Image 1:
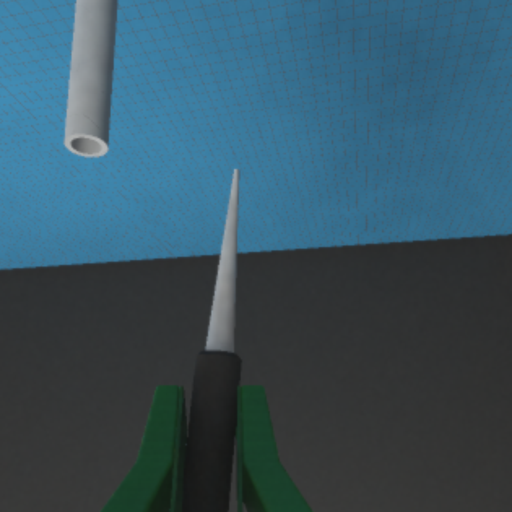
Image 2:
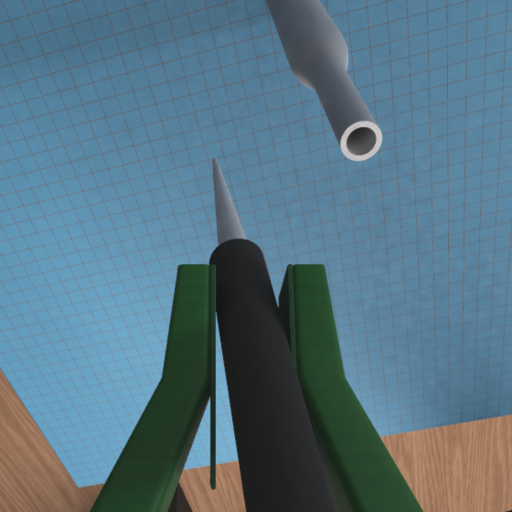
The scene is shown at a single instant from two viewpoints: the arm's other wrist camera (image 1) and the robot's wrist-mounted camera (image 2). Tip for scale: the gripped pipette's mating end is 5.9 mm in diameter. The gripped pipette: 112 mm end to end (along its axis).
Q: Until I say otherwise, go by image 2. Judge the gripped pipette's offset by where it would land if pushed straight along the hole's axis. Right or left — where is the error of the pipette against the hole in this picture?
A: Left

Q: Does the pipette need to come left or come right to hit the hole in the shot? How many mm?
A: Right, 32.8 mm

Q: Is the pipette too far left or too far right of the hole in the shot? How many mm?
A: Left, 32.8 mm

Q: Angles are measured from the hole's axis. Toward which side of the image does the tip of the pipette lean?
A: Left
